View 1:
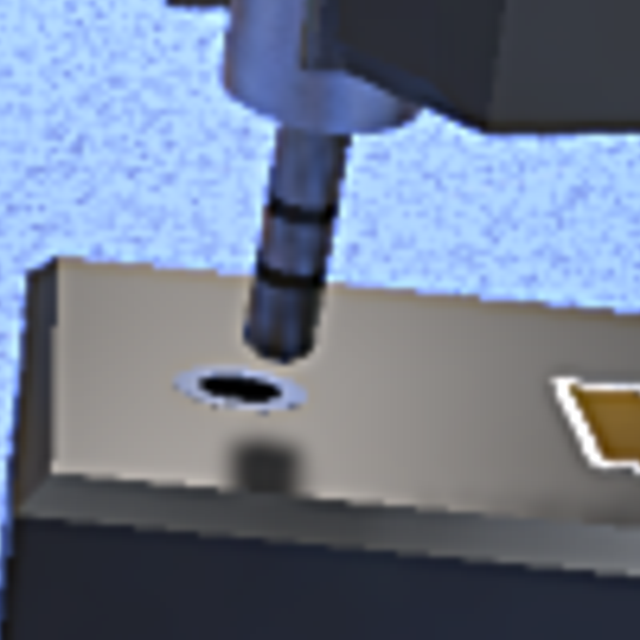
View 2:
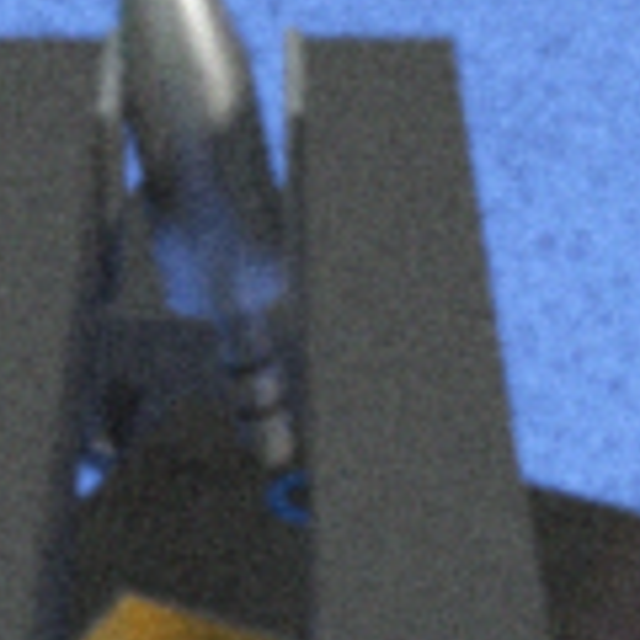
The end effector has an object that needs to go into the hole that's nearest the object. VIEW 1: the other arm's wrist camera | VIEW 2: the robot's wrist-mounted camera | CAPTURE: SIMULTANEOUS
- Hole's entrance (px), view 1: (240, 389)
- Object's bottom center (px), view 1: (277, 350)
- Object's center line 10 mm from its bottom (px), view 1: (308, 165)
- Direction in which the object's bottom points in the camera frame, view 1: [-0.10, 0.87, 0.49]
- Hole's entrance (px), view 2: (311, 497)
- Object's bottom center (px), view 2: (271, 461)
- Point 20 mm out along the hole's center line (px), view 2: (313, 250)
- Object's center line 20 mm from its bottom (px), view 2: (214, 208)
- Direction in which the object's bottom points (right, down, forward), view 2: [0.20, 0.95, 0.23]
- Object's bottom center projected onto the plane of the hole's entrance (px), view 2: (271, 497)
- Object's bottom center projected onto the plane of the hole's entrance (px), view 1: (269, 408)
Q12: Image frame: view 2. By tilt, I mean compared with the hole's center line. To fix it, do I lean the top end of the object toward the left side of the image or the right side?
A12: Right side
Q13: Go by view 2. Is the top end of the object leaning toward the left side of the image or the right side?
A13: Left side
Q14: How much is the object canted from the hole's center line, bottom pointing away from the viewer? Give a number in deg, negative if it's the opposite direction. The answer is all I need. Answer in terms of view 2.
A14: -4.5
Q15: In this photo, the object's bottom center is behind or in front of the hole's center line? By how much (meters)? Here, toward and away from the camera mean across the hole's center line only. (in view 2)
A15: 0.000 m
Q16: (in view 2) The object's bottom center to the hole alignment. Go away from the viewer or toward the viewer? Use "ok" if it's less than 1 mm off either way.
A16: ok
